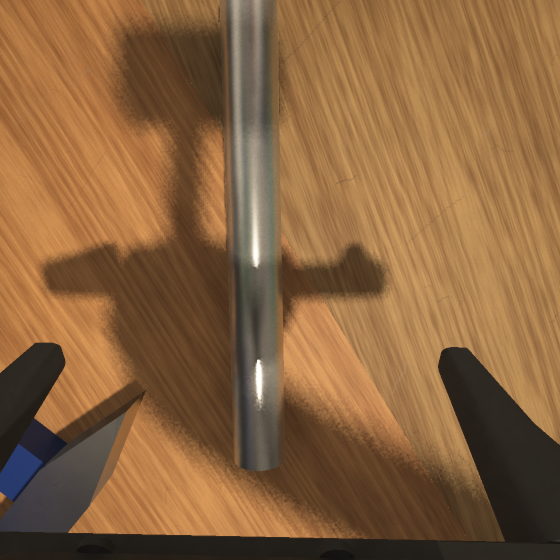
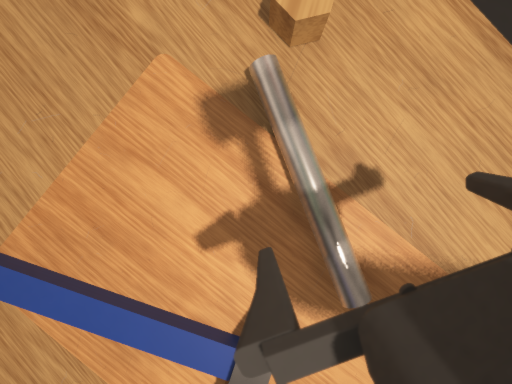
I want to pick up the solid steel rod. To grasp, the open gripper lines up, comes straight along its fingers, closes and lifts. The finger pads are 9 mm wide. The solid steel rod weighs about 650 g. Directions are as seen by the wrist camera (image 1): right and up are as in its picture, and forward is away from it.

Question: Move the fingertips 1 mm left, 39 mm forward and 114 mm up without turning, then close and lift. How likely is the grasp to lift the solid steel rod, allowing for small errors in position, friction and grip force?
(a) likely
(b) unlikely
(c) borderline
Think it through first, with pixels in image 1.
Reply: Open fingertips: (114, 8) and (397, 7)
Their height above the table: 41 mm
Way in: clear.
Between the pads: nothing. They close 18 mm short of it.
Answer: b
